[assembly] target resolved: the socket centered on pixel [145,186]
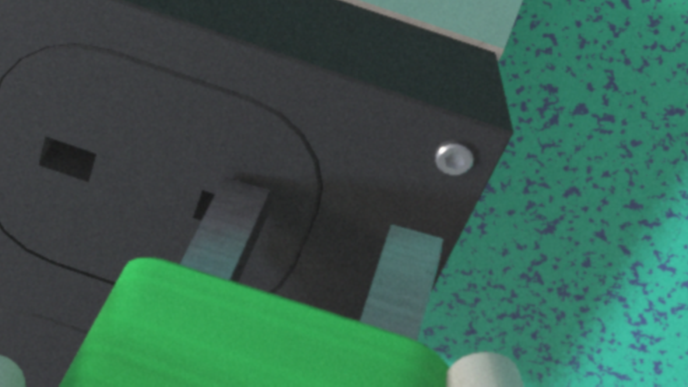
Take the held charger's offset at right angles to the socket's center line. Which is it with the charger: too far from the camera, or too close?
Too close to the camera, 6 mm.

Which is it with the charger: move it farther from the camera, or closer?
Move it farther from the camera, 6 mm.

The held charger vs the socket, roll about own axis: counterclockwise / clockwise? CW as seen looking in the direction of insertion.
Counterclockwise

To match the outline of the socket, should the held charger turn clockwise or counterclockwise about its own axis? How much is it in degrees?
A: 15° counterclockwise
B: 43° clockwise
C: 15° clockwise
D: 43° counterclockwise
C

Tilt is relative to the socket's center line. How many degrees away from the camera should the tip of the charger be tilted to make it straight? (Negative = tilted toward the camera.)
19°

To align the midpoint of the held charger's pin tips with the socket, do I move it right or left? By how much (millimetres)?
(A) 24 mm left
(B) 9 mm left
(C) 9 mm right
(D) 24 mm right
A

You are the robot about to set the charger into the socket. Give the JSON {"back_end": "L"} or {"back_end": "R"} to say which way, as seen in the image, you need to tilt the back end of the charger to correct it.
{"back_end": "R"}

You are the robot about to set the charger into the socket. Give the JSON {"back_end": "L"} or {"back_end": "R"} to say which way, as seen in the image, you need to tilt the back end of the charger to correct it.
{"back_end": "R"}
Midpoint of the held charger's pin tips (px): (330, 213)
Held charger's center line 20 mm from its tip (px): (276, 352)
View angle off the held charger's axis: 55°
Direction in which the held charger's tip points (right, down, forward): [0.37, -0.62, 0.69]
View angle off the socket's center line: 37°
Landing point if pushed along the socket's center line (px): (331, 196)
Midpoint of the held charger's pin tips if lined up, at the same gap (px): (138, 202)
